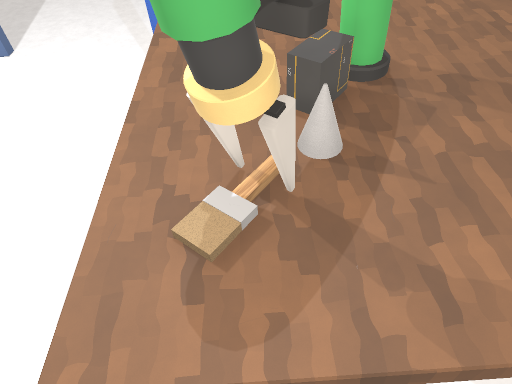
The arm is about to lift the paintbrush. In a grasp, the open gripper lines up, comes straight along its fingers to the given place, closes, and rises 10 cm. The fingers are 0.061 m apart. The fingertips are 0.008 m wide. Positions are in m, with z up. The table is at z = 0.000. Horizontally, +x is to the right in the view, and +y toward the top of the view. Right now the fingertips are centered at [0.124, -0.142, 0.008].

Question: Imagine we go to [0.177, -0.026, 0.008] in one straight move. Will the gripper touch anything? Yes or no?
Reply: Yes
